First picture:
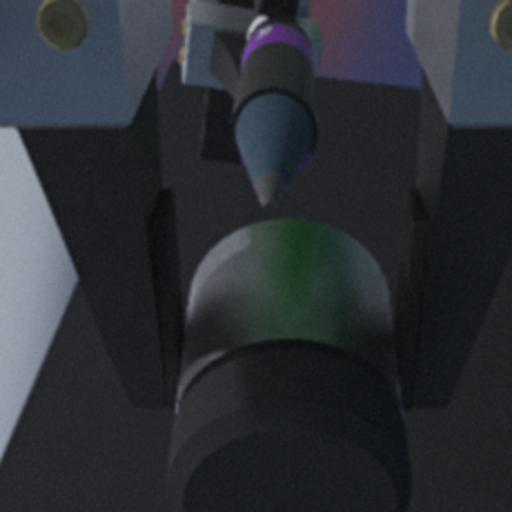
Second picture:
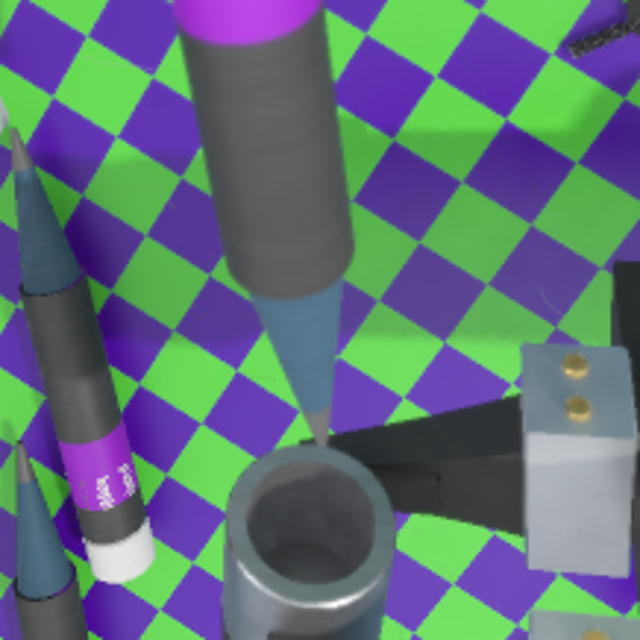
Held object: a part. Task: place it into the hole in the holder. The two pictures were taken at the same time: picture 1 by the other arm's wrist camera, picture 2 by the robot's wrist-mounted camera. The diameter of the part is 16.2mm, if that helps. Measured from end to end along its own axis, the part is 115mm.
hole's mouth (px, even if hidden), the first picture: (289, 306)
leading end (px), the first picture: (269, 207)
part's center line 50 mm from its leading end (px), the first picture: (275, 115)
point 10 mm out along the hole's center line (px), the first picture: (289, 264)
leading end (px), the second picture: (321, 441)
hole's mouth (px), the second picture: (310, 520)
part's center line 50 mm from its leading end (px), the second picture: (277, 179)
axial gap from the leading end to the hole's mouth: 2.46 cm
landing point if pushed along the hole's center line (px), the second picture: (311, 539)
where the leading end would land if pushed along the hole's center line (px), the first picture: (266, 302)
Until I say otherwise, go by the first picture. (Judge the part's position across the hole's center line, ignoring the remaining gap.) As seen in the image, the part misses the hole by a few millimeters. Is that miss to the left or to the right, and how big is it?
To the left, 3.1 mm
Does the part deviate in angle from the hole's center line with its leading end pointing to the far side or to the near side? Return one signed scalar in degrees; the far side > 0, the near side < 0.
-10
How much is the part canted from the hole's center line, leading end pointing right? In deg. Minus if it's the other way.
-1
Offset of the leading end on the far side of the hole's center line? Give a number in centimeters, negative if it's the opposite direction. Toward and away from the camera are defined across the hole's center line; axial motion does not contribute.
-0.05
